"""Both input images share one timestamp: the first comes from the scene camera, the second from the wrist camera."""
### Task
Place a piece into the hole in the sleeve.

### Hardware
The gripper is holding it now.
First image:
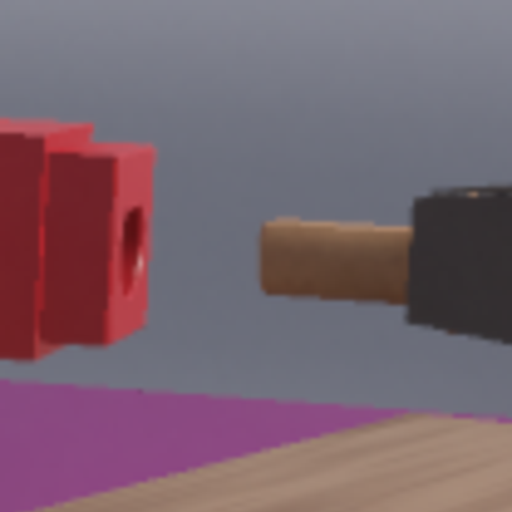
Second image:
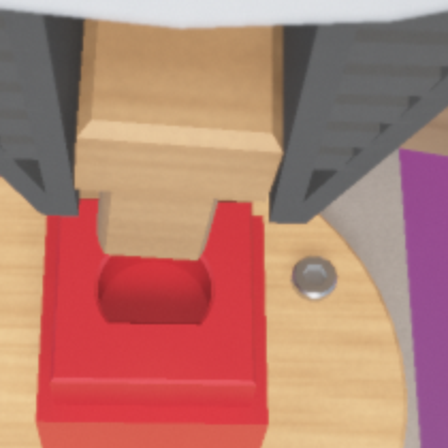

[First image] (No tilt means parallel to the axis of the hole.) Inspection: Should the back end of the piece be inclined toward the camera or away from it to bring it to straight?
The back end should be inclined 3.8° away from the camera.
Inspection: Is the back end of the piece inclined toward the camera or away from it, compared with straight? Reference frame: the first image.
The back end is inclined 3.8° toward the camera.
